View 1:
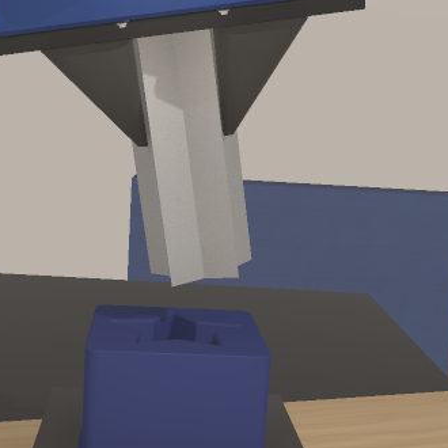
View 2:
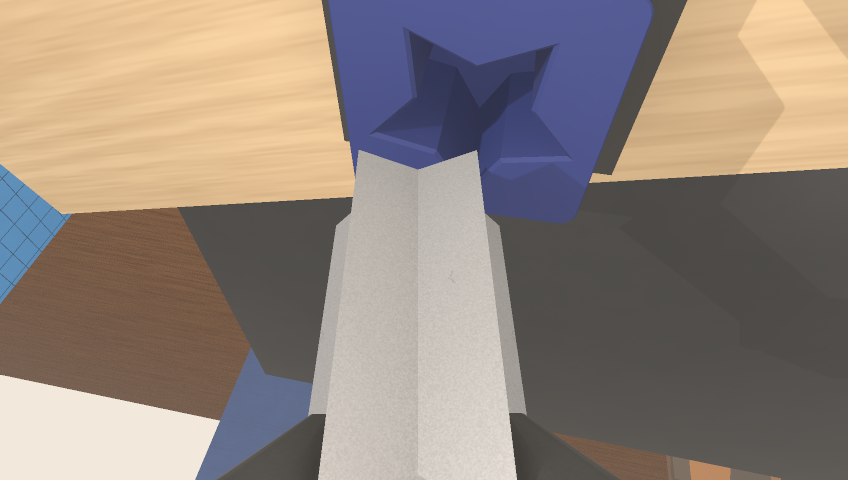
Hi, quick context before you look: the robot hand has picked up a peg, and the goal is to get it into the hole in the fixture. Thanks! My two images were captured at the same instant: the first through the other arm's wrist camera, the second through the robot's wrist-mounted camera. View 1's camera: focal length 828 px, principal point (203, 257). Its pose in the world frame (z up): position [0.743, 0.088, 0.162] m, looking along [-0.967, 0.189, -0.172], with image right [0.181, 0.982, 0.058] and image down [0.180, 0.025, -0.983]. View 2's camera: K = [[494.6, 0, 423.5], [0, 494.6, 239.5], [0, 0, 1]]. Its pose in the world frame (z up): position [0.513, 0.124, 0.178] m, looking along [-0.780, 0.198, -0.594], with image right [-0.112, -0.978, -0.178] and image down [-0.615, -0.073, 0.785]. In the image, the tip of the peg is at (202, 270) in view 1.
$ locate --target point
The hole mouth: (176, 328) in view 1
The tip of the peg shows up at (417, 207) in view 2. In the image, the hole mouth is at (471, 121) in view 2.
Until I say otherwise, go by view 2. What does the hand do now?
Swing the peg's rear end 10° left and 5° to the far side, pivoting on its tip. Move the peg 8.4 mm right and 11.5 mm to the near side. Then push it straight in.
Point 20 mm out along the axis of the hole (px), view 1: (179, 278)
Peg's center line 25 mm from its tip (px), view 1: (194, 209)
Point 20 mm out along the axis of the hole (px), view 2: (460, 177)
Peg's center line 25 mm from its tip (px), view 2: (417, 291)
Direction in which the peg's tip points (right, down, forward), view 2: [-0.01, -0.76, 0.65]
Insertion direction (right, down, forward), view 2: [0.18, -0.78, 0.59]
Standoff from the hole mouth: 21.5 mm
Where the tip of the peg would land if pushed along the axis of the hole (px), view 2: (432, 147)
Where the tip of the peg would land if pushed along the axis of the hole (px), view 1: (199, 322)
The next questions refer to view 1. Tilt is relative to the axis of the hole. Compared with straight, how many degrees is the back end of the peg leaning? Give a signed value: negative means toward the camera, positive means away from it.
-4°
